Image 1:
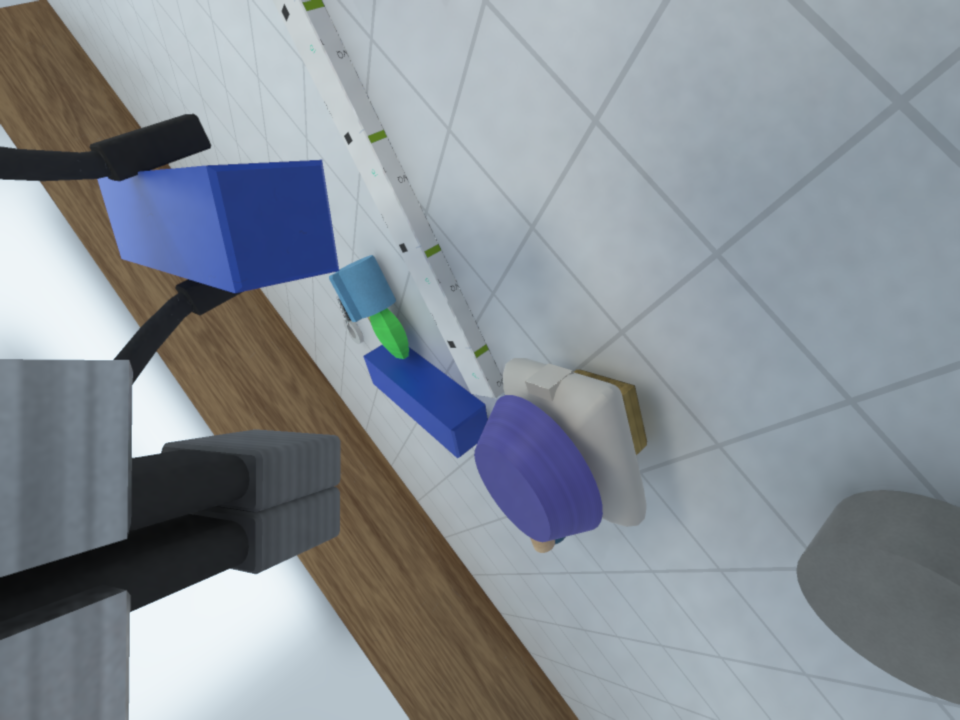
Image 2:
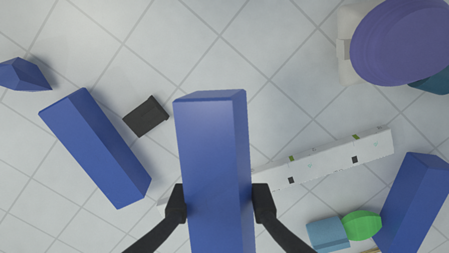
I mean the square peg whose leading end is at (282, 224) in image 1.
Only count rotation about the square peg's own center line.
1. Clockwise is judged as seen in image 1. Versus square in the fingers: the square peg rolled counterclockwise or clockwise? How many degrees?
16° clockwise
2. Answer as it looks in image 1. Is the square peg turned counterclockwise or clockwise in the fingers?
Clockwise
